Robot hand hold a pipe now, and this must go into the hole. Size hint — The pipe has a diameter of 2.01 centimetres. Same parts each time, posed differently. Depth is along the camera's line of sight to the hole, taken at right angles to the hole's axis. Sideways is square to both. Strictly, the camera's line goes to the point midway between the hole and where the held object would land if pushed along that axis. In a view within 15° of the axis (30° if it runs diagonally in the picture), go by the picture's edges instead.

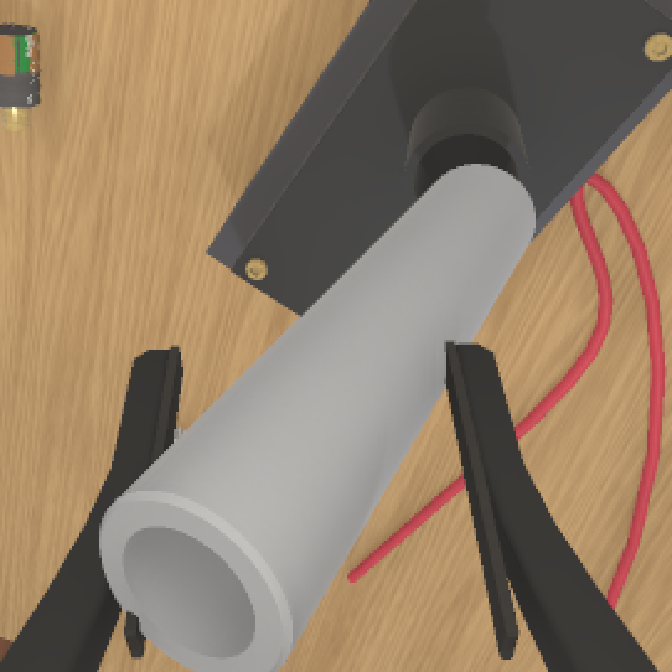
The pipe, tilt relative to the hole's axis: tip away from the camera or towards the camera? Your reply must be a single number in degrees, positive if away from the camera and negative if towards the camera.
4

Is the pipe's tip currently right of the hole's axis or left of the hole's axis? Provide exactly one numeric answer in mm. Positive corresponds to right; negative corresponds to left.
2.3

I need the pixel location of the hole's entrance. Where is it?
[465, 183]

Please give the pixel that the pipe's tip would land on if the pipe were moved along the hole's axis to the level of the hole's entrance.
[477, 183]

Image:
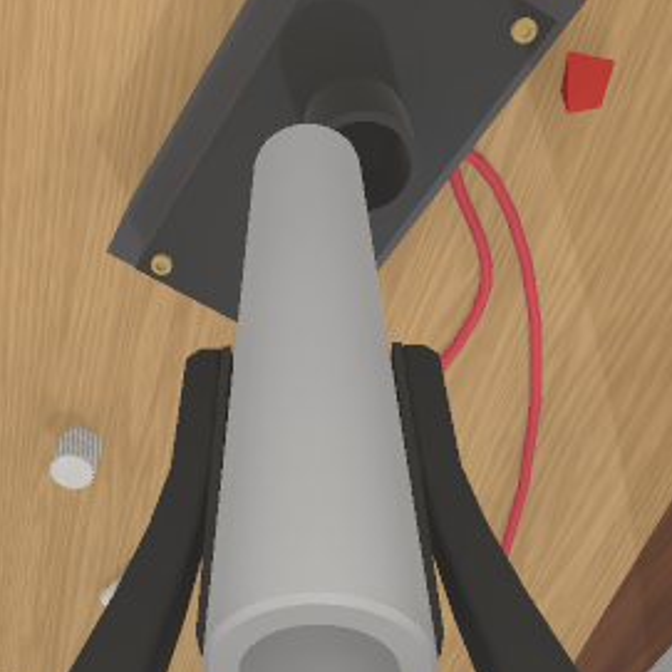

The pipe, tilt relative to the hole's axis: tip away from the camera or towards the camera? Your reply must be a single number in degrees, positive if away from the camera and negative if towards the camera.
-4

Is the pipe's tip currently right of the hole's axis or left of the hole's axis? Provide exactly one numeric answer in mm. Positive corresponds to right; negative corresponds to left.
-11.2

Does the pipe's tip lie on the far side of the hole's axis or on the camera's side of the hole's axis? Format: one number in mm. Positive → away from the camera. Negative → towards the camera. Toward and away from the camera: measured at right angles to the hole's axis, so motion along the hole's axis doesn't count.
-8.2

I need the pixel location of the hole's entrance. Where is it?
[362, 167]

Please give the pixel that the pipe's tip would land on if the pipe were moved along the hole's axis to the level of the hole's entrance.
[306, 137]

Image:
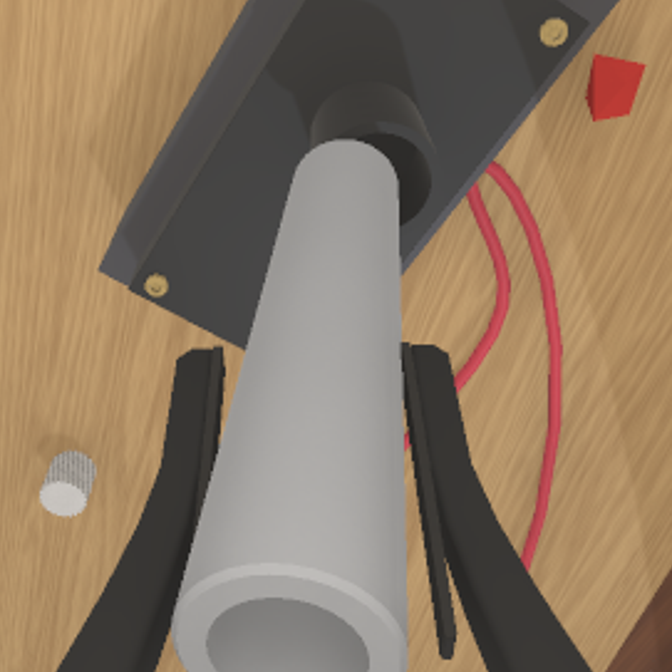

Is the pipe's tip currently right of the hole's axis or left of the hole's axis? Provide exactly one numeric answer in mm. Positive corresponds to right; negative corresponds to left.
-6.3

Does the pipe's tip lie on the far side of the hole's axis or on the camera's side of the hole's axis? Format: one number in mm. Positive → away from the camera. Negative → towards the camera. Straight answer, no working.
-1.5

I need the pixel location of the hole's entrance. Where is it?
[377, 183]

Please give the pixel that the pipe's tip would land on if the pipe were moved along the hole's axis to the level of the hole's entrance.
[344, 182]

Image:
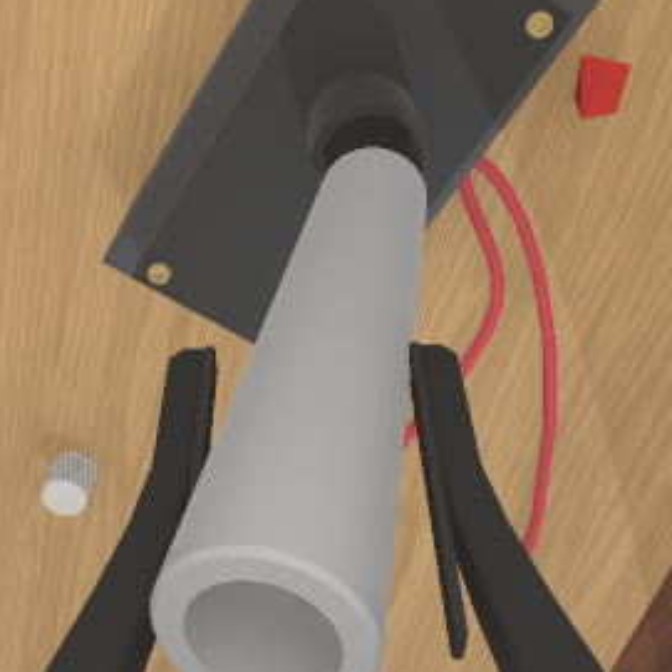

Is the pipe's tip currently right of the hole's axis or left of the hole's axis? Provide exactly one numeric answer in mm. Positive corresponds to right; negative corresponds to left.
-1.2

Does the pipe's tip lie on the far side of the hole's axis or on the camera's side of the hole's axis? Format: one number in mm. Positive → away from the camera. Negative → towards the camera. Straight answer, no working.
2.3

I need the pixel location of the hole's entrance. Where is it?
[371, 164]

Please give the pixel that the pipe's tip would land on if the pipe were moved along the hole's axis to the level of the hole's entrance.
[368, 175]

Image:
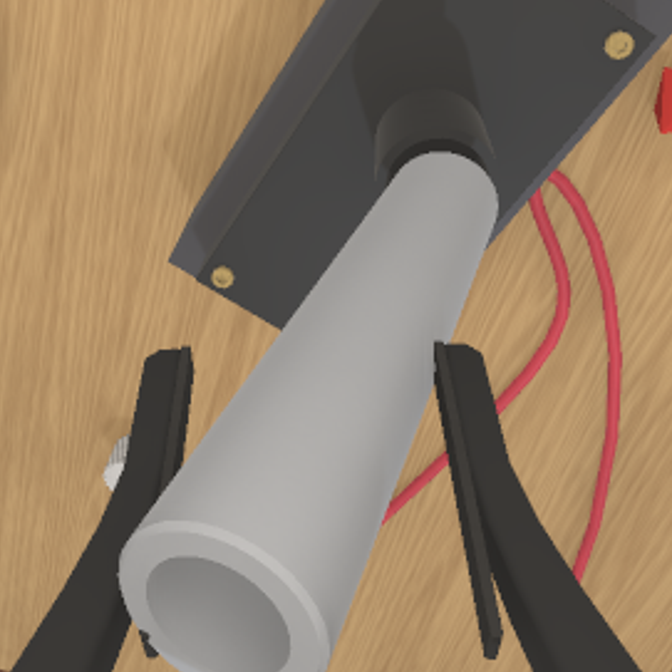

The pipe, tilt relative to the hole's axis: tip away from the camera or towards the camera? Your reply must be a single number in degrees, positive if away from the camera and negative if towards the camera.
4

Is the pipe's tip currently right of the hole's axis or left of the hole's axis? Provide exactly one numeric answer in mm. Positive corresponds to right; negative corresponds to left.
0.4

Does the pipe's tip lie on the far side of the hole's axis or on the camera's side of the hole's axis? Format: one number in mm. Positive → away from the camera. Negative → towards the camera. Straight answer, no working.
-2.0

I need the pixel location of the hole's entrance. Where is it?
[437, 187]

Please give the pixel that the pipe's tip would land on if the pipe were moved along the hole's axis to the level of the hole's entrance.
[438, 177]

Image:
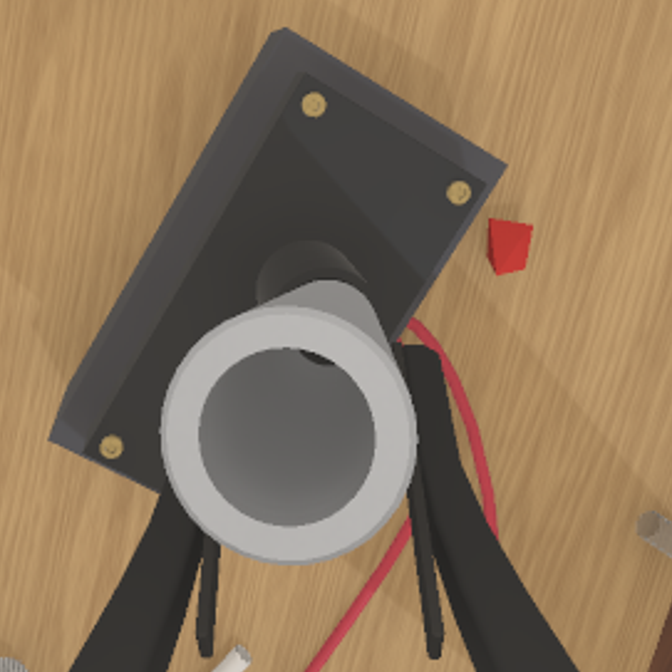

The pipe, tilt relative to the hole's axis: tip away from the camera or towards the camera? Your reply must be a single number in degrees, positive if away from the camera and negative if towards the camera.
18

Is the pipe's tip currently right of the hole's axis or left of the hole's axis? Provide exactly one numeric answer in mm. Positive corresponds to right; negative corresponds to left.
-0.4

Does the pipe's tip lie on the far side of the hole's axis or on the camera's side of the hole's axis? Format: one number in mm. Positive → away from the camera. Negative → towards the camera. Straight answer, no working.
-3.9

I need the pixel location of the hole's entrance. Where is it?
[325, 324]

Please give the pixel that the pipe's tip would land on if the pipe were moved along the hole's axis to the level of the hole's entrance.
[315, 309]

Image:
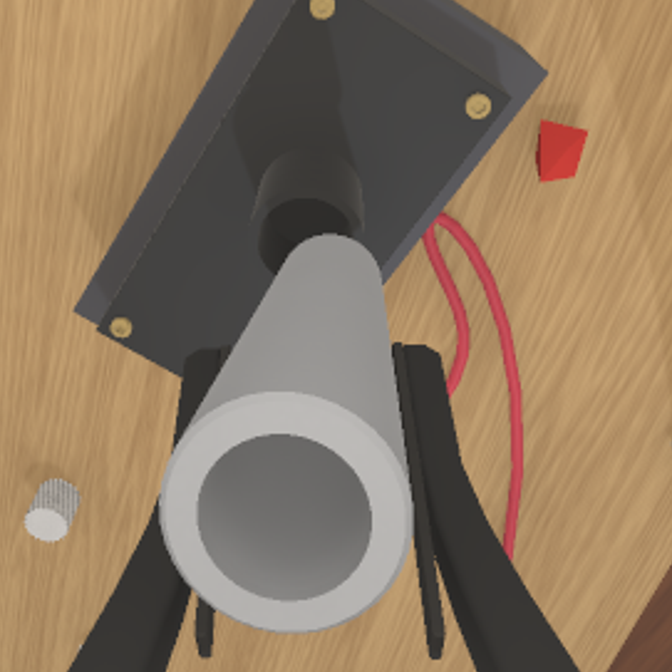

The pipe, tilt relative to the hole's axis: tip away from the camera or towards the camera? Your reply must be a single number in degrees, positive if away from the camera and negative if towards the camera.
17

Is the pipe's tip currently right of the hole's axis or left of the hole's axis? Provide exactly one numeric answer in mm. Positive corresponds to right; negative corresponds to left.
5.5

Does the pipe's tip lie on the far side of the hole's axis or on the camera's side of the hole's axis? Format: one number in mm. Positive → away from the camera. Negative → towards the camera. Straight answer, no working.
1.9

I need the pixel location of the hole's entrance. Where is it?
[305, 243]

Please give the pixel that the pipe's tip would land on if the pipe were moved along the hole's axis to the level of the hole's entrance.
[331, 252]

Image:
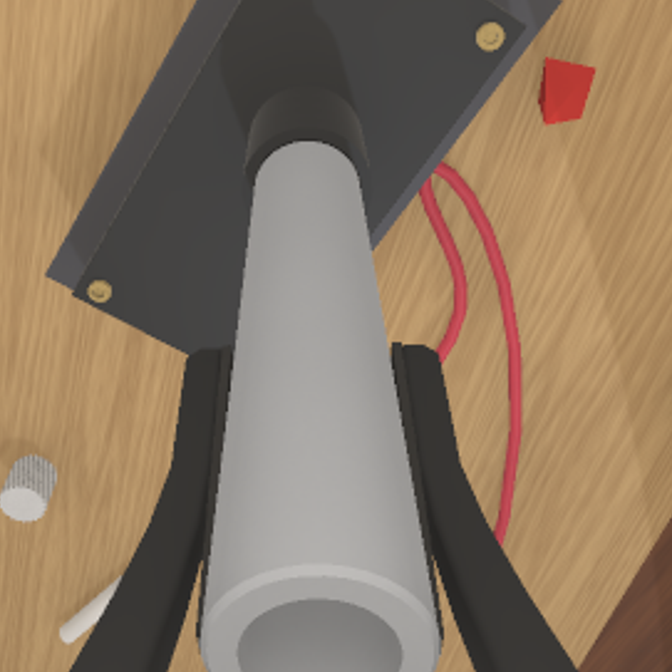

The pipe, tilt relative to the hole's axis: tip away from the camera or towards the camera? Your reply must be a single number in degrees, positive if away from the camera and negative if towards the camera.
0

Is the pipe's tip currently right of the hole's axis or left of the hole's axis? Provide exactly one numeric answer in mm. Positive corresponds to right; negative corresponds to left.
0.0

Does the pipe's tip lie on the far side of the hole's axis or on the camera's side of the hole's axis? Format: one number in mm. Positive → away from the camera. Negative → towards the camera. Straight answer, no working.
0.0

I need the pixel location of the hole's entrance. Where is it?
[306, 189]

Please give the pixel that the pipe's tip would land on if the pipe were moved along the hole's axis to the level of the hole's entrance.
[306, 189]
